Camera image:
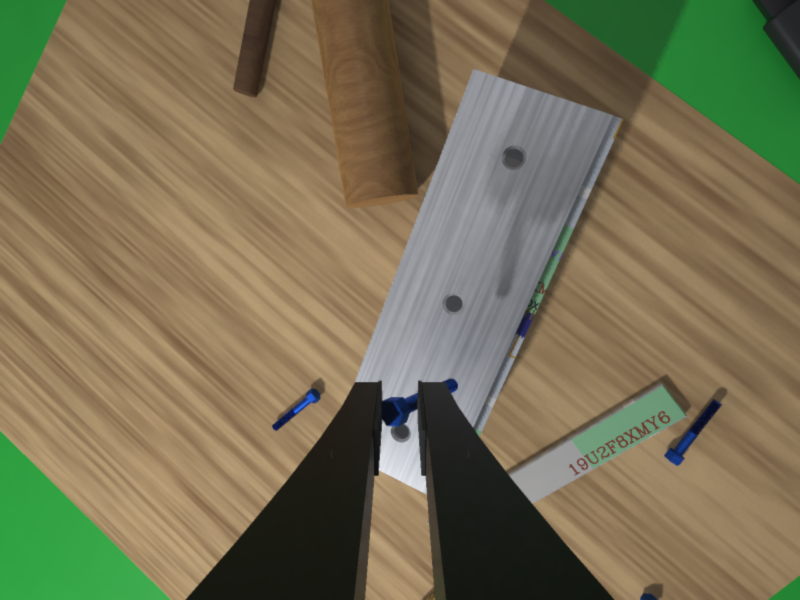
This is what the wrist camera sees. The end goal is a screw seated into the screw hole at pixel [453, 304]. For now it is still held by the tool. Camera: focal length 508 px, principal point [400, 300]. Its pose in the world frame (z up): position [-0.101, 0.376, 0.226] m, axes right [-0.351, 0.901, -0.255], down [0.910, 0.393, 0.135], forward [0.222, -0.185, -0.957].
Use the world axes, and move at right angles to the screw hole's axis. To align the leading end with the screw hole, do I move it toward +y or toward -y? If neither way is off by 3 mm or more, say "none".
-y

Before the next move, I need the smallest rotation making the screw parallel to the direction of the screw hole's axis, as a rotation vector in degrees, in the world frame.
[-19, -6, 0]

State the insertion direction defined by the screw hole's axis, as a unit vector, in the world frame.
[0.00, 0.00, -1.00]

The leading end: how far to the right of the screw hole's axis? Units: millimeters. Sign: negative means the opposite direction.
3

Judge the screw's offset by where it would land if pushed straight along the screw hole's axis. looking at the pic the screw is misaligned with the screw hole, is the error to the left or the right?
to the right

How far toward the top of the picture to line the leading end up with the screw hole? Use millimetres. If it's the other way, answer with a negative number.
20

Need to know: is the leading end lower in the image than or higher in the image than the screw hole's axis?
Lower

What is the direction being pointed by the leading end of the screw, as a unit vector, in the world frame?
[-0.10, 0.33, -0.94]

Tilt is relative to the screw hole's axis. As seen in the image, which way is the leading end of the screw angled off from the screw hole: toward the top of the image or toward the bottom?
bottom

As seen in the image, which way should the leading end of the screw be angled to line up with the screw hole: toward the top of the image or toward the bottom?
top

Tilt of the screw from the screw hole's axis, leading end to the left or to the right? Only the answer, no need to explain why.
Right

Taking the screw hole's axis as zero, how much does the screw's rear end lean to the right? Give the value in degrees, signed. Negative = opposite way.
-20
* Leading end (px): [452, 384]
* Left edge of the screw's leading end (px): [446, 383]
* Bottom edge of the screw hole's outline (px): [453, 312]
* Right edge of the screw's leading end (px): [458, 386]
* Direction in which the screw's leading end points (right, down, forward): [0.57, -0.09, 0.82]

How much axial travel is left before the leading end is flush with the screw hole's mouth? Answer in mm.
Unclear when looking along the axis: roughly 6 to 24 mm. A look from the side would help.
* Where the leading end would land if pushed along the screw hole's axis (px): [462, 366]
